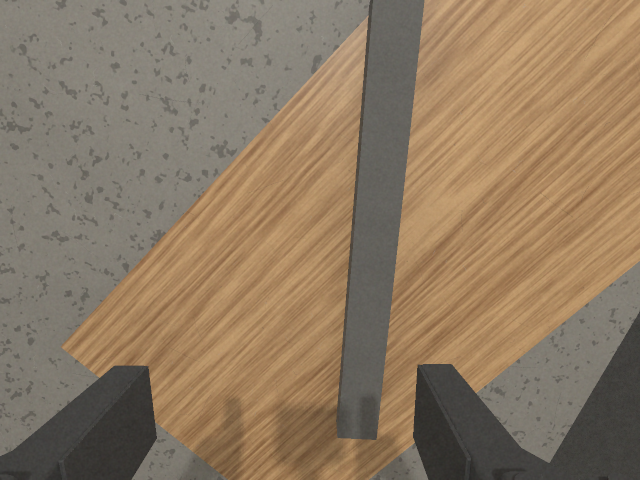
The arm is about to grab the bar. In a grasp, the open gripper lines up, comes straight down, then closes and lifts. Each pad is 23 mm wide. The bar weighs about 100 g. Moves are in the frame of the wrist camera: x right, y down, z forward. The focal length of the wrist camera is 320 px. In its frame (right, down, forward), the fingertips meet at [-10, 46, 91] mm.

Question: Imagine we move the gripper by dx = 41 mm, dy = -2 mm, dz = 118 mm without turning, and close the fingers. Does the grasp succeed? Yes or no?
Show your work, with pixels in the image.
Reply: Open fingertips: [310, 307] and [423, 307]
Their height above the table: 9 mm
Way in: clear.
The fingers overlap it by 7 mm from their tips.
Width at the pads: 28 mm
Once gripped, the pads press on it head-on.
Weight: about 100 g
Center of mass: [373, 242], 43 mm horizontally from the middle of where it's gripped
The pads can hold that.
Answer: Yes
